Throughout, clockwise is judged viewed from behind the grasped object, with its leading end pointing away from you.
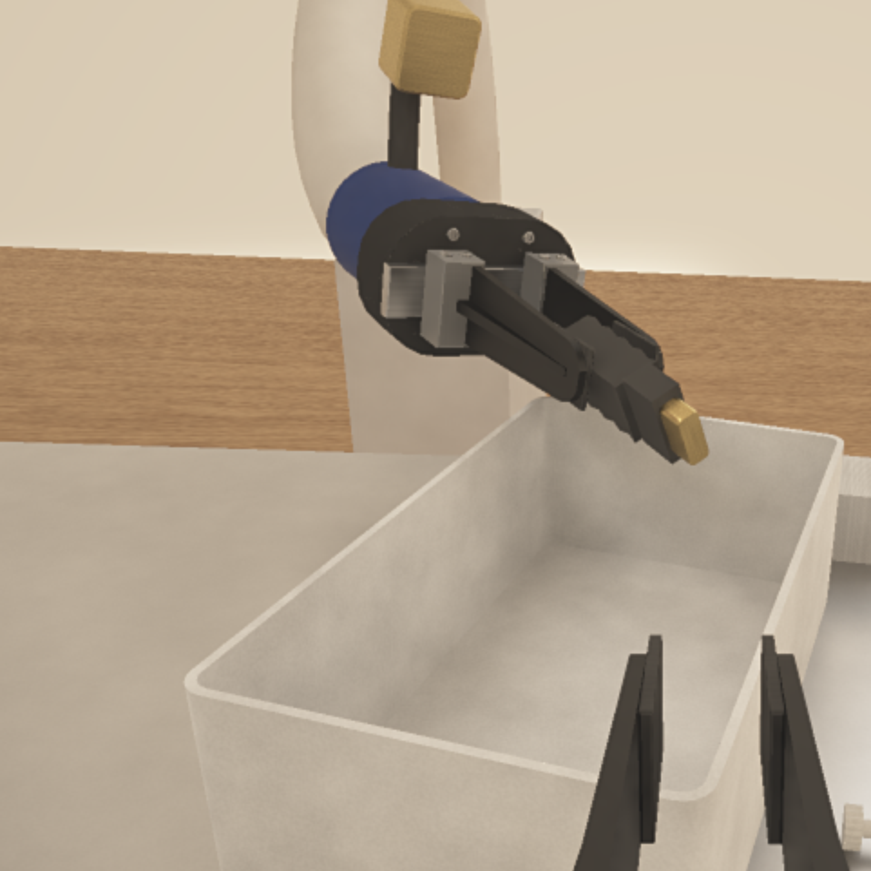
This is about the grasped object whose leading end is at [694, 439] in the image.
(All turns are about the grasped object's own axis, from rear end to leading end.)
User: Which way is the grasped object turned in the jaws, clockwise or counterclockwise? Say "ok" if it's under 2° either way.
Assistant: clockwise
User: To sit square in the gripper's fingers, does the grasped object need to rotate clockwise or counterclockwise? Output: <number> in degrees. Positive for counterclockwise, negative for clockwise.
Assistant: 31
